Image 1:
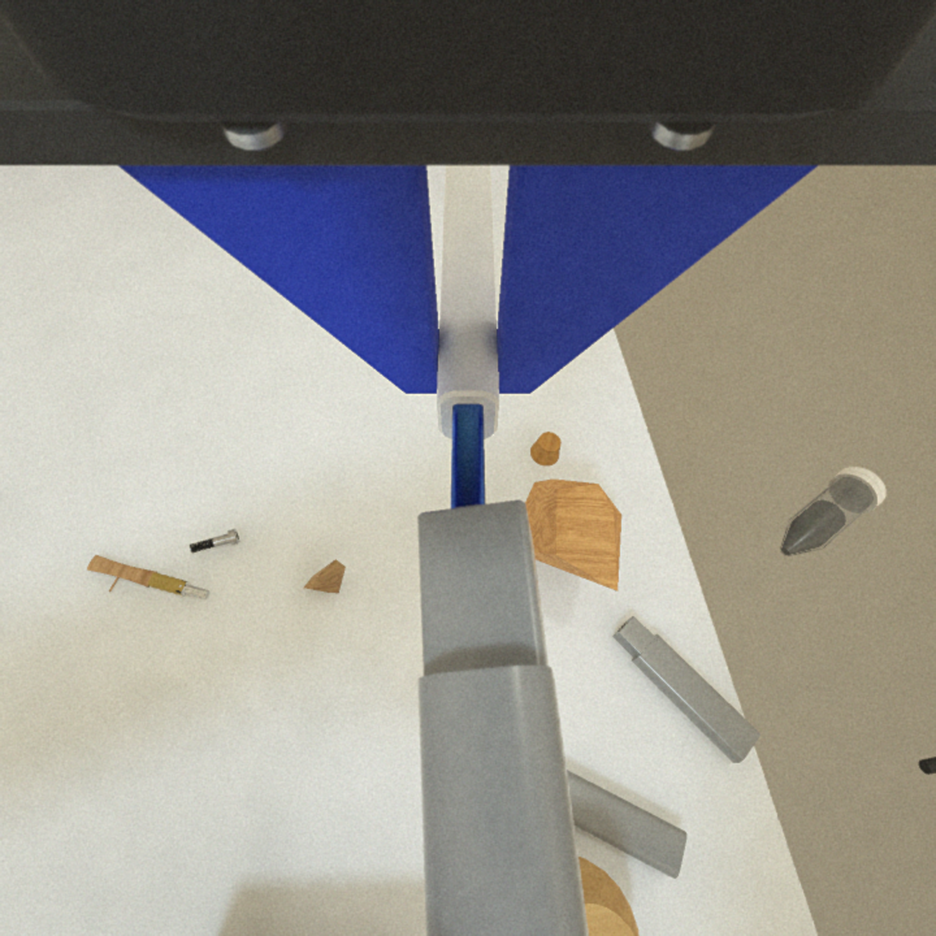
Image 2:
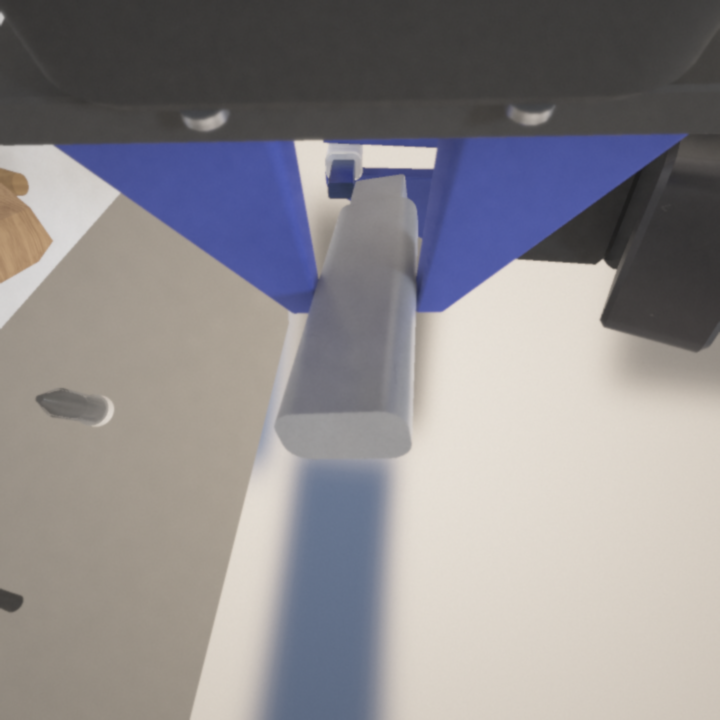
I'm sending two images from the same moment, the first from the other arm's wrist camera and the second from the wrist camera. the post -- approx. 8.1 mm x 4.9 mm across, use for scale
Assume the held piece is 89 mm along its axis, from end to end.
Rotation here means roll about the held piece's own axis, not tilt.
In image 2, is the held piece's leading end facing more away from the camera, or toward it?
away
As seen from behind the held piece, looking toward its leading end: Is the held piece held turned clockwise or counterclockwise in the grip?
counterclockwise
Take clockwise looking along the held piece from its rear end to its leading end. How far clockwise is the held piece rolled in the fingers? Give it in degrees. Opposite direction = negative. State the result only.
-9.8
